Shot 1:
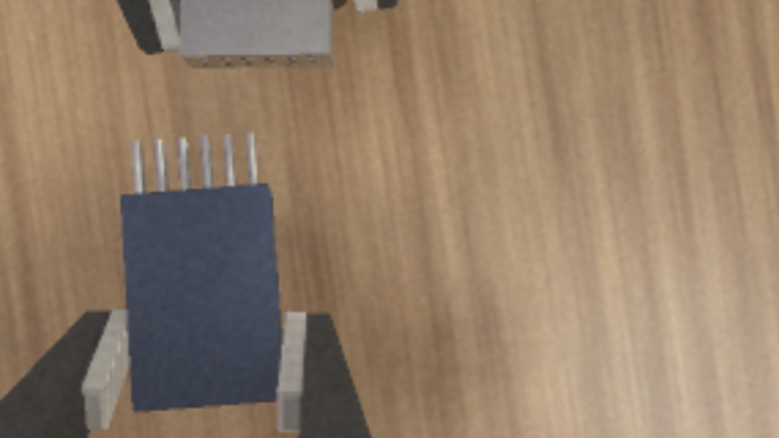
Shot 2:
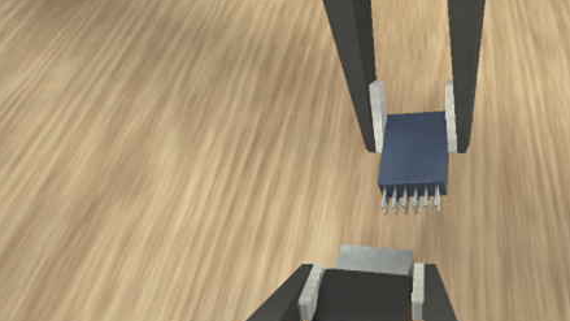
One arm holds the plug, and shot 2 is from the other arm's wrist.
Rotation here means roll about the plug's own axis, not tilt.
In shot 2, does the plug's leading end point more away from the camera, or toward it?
toward
